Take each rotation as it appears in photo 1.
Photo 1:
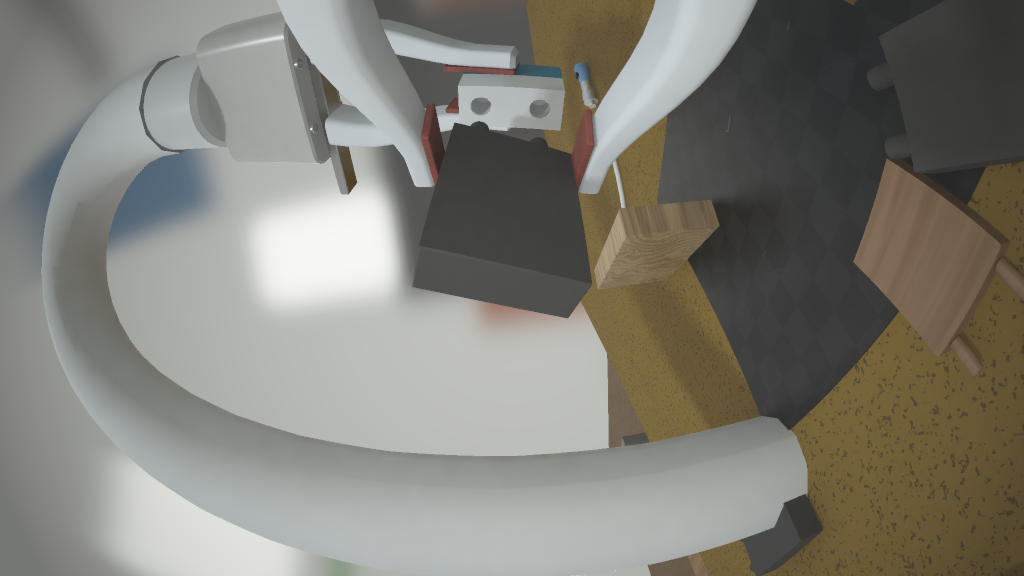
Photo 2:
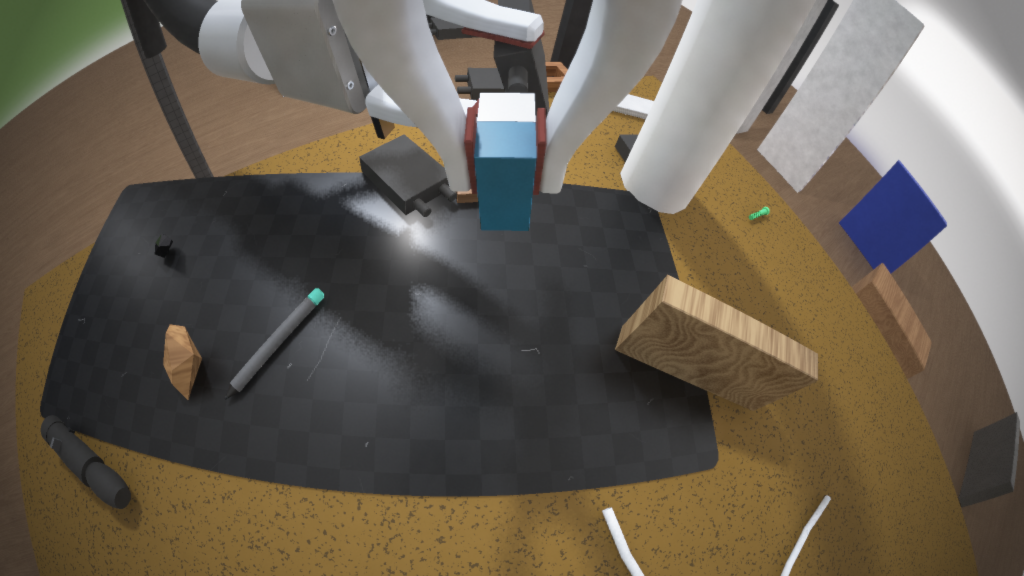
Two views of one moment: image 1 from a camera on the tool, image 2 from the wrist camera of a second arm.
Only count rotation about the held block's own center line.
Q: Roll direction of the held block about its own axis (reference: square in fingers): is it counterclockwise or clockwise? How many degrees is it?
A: Clockwise, 15°

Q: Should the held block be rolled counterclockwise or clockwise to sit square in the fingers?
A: Counterclockwise
